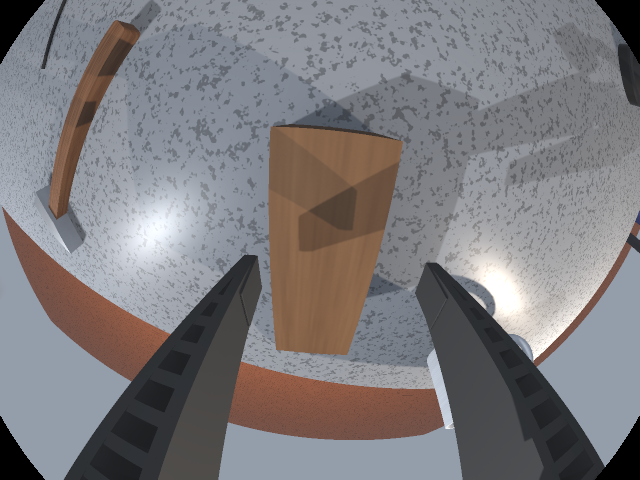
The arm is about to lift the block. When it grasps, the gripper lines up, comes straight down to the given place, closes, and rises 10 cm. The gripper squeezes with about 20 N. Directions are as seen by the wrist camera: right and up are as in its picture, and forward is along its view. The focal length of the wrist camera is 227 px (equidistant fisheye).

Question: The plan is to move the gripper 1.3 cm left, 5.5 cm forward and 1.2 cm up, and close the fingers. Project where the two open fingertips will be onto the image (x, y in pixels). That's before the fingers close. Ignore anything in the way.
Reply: (262, 240) and (364, 245)

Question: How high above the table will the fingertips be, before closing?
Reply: 1.1 cm

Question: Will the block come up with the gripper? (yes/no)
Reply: yes
